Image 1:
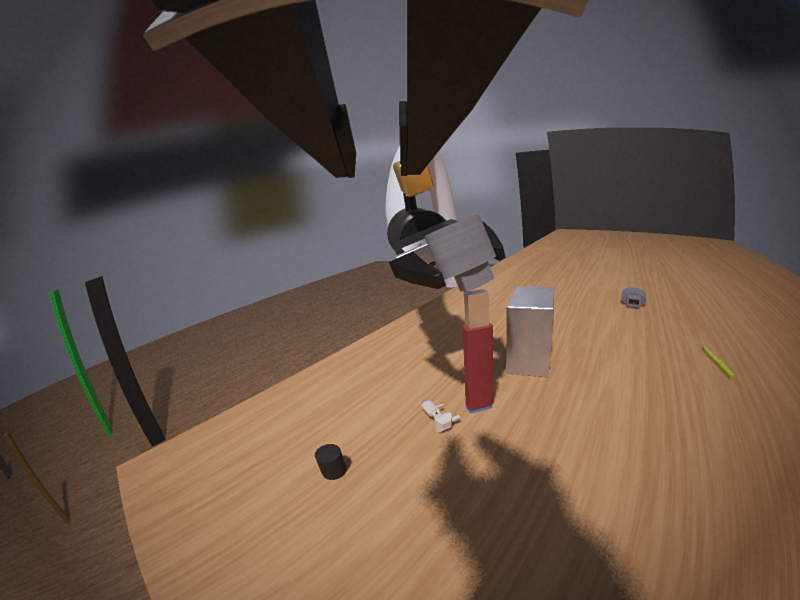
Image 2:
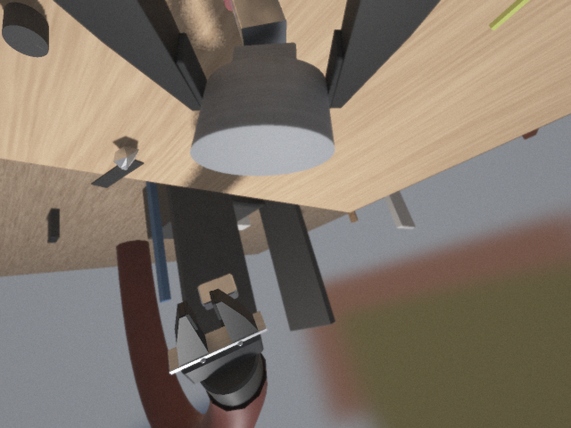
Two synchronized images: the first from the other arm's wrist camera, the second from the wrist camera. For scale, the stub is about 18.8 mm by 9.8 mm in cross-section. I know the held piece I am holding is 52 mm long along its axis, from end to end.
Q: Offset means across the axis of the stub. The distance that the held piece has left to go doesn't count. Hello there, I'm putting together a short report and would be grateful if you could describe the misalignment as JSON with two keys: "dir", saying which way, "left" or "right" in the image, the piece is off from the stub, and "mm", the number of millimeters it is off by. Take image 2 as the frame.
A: {"dir": "left", "mm": 3.1}
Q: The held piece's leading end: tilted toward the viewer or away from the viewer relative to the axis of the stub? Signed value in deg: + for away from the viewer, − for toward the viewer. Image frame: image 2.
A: +15
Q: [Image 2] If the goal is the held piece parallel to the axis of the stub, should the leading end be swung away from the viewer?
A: No
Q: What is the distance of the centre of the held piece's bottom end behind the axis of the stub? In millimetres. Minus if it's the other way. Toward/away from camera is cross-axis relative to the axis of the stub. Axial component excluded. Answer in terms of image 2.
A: +6.5
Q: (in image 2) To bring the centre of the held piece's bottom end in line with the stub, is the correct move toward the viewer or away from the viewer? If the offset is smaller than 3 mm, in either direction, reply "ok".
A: Toward
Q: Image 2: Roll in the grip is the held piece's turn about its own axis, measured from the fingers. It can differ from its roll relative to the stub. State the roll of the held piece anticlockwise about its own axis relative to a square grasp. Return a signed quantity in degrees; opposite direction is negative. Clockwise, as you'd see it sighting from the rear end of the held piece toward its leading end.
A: +2
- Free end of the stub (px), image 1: (476, 292)
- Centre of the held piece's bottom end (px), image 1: (477, 285)
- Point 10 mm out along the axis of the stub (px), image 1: (475, 280)
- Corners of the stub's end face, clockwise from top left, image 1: (463, 292), (483, 288), (488, 291), (467, 295)
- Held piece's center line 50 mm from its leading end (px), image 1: (452, 226)
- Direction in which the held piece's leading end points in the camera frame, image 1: [0.40, 0.91, 0.12]
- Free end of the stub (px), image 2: (264, 36)
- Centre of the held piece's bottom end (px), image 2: (267, 64)
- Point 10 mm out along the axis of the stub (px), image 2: (270, 53)
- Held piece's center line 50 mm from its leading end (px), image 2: (262, 150)
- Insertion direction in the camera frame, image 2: [-0.27, -0.92, 0.29]
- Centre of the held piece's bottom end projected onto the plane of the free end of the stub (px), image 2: (262, 52)
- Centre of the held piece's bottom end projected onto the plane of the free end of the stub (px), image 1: (477, 294)
